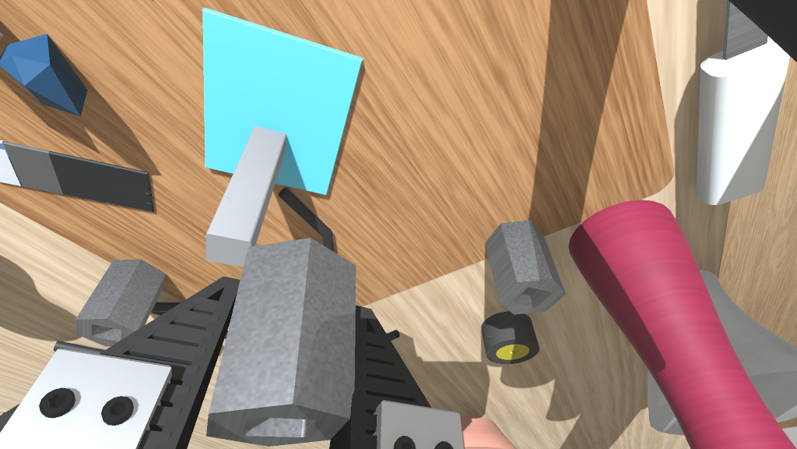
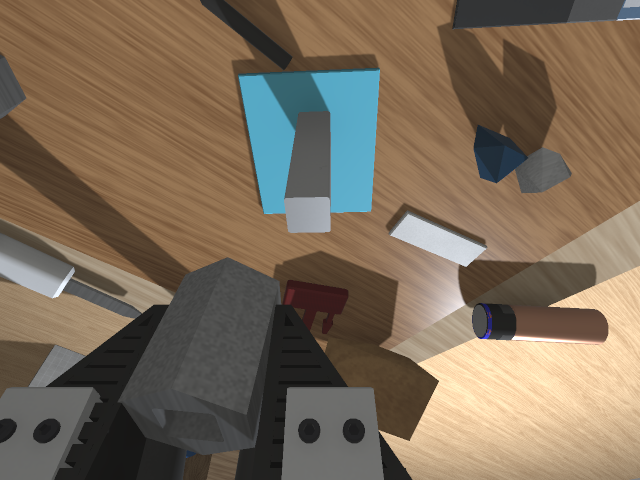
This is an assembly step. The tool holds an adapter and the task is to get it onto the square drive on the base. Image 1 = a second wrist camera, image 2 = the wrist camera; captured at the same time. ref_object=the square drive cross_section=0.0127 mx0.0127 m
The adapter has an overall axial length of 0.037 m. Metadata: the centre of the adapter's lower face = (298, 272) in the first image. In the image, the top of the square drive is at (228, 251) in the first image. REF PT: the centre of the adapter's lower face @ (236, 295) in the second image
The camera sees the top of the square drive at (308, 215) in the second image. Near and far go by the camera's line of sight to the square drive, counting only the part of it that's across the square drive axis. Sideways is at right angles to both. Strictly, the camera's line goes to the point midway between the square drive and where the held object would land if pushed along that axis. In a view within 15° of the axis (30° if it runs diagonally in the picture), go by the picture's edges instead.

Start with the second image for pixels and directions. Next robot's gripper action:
Tilt the adapter's rear end 4° to the right, pivoting on its leading end. Turn it 3° anticlockwise, as seen from its rear end. Shift the adapter 16.3 mm to the right and 21.3 mm toward the viewer. Then guide it straight on.
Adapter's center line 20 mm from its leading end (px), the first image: (289, 346)
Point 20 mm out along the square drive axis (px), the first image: (206, 308)
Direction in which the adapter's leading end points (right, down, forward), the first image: [-0.06, -0.75, 0.66]
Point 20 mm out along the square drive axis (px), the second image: (304, 265)
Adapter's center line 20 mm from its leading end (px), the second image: (214, 356)
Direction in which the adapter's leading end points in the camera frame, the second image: [0.09, -0.63, 0.77]
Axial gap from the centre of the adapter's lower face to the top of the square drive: 15.5 mm
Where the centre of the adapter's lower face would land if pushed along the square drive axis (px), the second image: (245, 257)
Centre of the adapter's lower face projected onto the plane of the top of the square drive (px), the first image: (307, 229)
